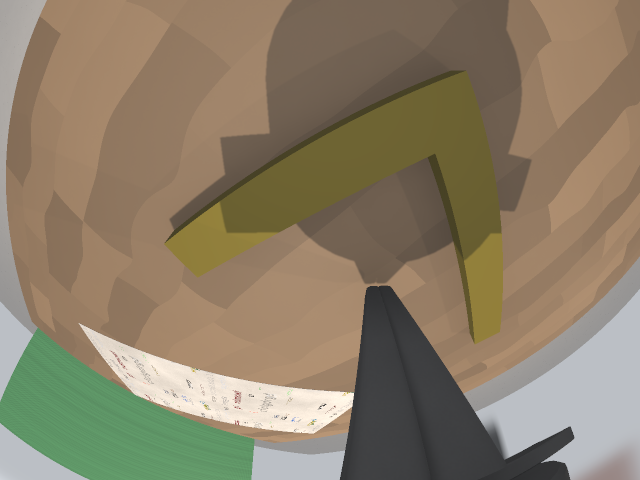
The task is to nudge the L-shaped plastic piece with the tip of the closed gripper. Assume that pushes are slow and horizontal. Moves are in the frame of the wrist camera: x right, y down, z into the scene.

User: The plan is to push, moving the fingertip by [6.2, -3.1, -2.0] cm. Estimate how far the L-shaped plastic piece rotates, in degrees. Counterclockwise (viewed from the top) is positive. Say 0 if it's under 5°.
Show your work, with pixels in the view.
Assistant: The push goes from [377, 290] to [509, 224].
In the view, it goes mostly right.
The center of mass is at [423, 237].
The push's line passes below the center of mass.
Pushing right, below the center of mass, turns it counterclockwise.
Answer: 12

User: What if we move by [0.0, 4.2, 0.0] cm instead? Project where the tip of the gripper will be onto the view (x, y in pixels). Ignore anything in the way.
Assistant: [373, 368]

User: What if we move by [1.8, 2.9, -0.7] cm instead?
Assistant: [413, 348]
